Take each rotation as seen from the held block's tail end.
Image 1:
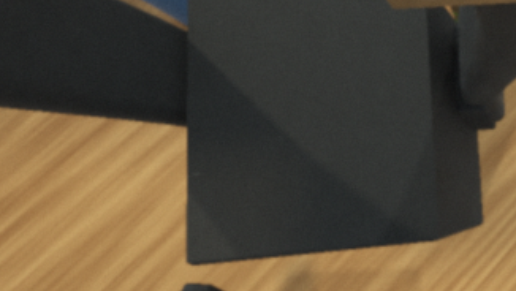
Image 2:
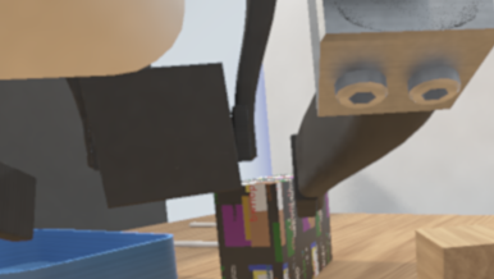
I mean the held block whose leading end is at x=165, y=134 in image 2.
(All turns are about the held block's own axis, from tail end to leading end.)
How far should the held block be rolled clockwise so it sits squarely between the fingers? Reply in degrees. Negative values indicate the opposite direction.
-4
